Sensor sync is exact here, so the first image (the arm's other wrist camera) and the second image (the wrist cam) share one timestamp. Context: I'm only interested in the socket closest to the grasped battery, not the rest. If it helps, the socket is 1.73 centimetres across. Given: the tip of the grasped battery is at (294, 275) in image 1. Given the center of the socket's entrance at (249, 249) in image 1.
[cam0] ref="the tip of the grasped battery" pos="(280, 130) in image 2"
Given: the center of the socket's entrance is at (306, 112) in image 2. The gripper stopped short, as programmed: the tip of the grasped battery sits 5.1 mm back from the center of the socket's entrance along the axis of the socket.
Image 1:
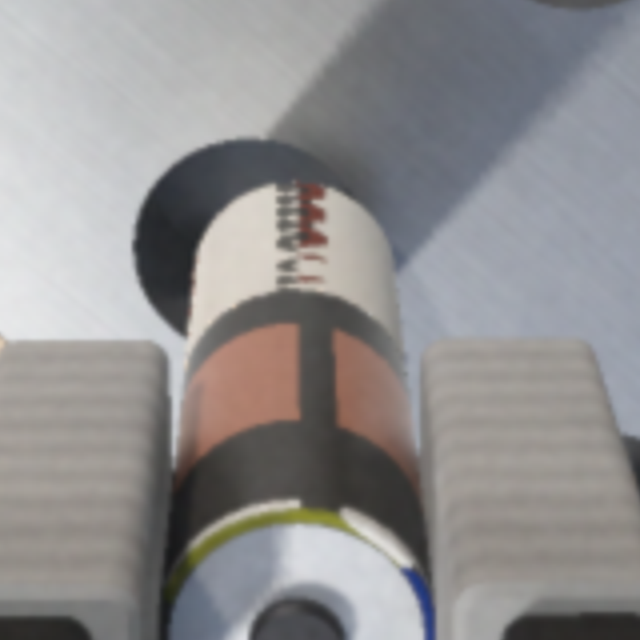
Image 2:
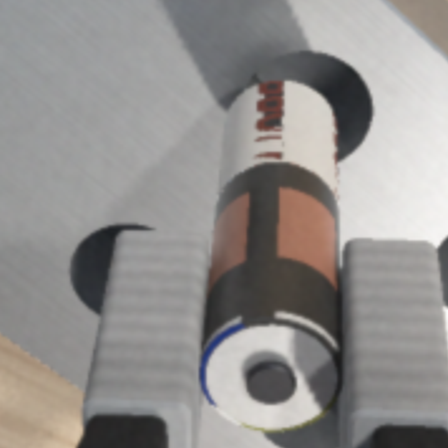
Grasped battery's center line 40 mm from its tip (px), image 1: (296, 543)
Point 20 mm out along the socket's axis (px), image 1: (244, 358)
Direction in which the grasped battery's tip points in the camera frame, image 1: [0.00, -0.34, 0.94]
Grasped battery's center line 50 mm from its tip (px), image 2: (271, 378)
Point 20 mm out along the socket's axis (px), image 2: (306, 192)
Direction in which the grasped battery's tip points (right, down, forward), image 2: [0.04, -0.58, 0.82]
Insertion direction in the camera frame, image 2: [0.04, -0.58, 0.82]
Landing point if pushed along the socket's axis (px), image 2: (281, 110)
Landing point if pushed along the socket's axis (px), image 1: (294, 249)

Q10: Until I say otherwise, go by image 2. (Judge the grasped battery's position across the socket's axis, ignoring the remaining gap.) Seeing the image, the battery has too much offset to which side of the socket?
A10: The left

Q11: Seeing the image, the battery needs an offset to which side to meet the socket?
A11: The right

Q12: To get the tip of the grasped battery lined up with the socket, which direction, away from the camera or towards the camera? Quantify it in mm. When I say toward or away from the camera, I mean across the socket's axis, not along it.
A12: Away, 0.1 mm

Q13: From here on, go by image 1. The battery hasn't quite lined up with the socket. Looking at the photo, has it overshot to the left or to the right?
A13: It has overshot to the right.

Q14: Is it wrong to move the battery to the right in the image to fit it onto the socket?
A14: Yes
